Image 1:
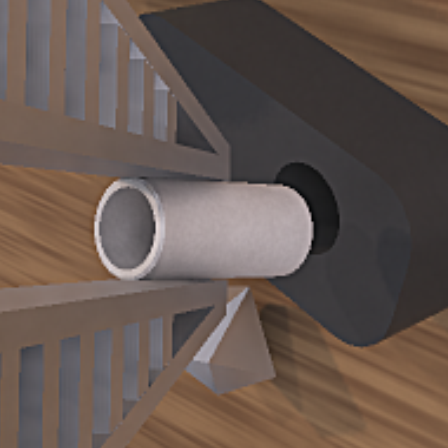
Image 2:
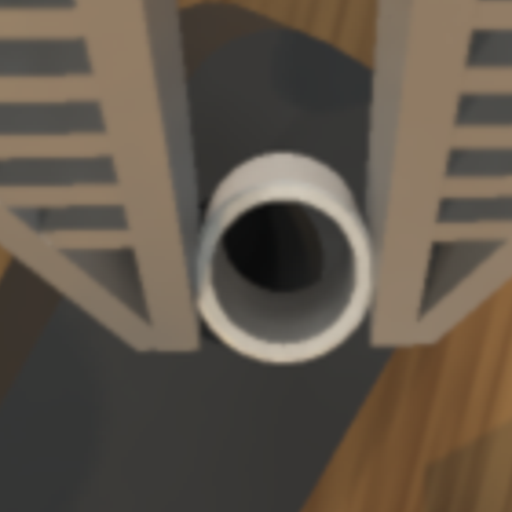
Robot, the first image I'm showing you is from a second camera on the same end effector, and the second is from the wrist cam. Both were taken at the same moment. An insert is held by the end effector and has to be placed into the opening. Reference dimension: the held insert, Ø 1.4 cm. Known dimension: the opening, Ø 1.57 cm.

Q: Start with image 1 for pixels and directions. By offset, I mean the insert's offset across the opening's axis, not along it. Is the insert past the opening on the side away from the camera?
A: No
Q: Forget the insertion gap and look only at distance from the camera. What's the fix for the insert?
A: Move it away from the camera.
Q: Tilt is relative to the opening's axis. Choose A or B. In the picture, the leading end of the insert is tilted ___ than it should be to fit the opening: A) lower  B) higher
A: A
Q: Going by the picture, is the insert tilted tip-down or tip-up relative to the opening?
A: tip-down
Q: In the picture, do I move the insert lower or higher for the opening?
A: Move it higher in the picture.
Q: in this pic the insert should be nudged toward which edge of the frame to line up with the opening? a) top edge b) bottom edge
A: a
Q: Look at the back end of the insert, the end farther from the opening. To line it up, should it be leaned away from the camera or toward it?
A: Away
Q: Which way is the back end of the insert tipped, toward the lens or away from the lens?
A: Toward the lens
